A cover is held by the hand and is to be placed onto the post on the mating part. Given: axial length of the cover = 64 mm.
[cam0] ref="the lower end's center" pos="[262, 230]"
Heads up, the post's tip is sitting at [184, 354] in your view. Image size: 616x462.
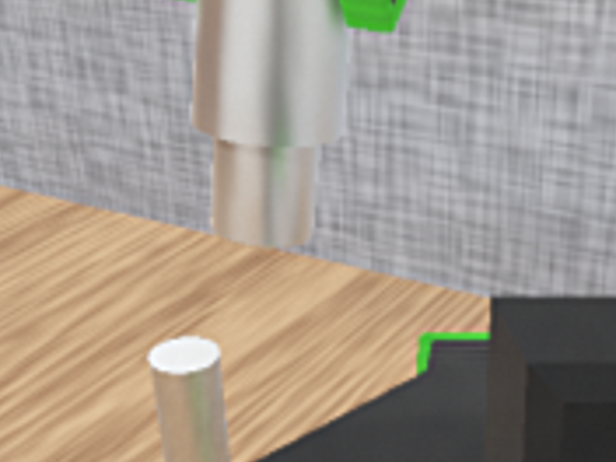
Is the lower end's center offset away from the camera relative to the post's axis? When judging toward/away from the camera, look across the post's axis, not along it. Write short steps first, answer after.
Lower end at [262, 230], post at [184, 354]
Gap along the axis ≈ 6.5 mm
Pushed straight on, it lands at [265, 273]
Its miss has a component of 72.9 px away from the camera
Scale that way ≈ 3.5 px/mm
Offset = 72.9 / 3.5 = 20.8 mm
So: yes
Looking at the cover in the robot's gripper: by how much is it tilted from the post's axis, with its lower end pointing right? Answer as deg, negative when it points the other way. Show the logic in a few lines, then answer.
Lower end at [262, 230]
20 mm back along its center line: [270, 81]
If it were straight, that would be at [250, 83]
The difference has a component of 20.4 px right
At about 7.87 px/mm, that's 20.4 / 7.87 = 2.6 mm
Its rear end leans asin(2.6 / 20) = 7° that way, so its lower end points left
So: -7
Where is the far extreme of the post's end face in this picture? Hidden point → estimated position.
[183, 338]
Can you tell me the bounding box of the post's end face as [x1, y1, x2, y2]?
[149, 337, 219, 372]
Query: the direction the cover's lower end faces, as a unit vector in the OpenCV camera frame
[-0.09, 0.88, 0.47]
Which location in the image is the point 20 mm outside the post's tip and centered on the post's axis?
[164, 201]
